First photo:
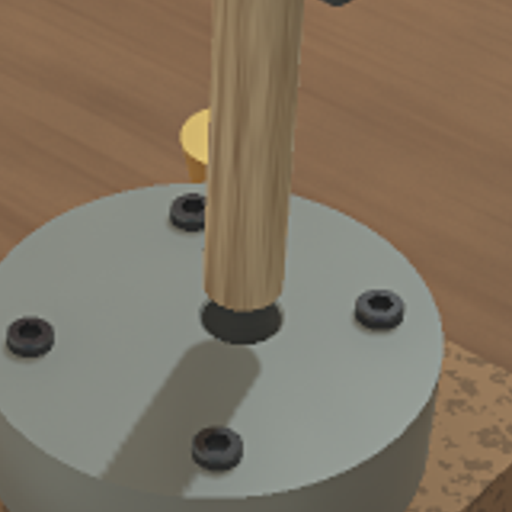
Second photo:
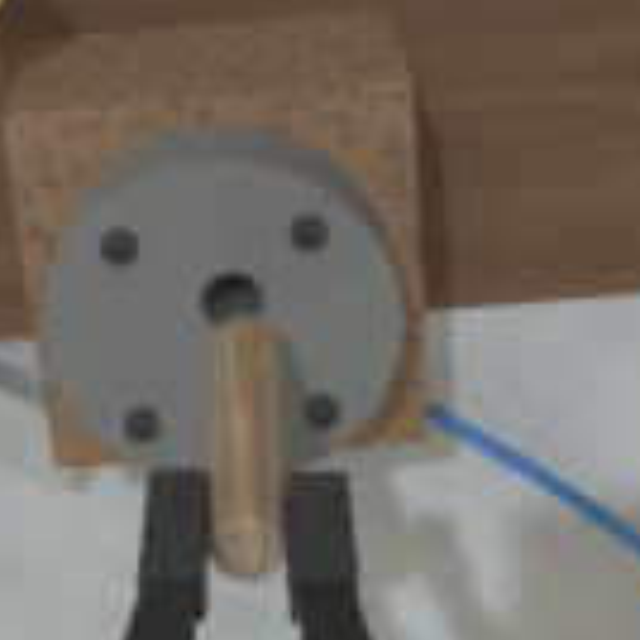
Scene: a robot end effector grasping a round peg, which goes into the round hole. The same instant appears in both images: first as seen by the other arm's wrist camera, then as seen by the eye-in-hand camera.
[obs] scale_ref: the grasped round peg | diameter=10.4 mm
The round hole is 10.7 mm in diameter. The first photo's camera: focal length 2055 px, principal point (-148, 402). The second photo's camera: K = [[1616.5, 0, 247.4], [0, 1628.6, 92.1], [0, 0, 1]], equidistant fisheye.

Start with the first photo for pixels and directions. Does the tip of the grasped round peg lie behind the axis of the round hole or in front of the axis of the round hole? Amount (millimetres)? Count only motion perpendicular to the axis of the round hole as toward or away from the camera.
in front, 4 mm
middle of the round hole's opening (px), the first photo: (241, 315)
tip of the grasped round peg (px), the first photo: (242, 289)
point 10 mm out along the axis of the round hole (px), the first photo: (244, 258)
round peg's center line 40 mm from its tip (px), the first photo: (257, 31)
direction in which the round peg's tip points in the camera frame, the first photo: [0.09, 0.71, 0.69]
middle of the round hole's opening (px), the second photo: (233, 302)
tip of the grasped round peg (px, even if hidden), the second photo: (247, 339)
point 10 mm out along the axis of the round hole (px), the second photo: (232, 328)
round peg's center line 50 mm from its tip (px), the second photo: (247, 501)
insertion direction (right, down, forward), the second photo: [0.00, -0.31, 0.95]
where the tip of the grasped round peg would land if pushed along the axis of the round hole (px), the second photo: (247, 318)
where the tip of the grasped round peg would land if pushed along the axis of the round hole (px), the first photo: (240, 335)
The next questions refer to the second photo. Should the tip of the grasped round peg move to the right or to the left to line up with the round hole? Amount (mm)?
left, 3 mm
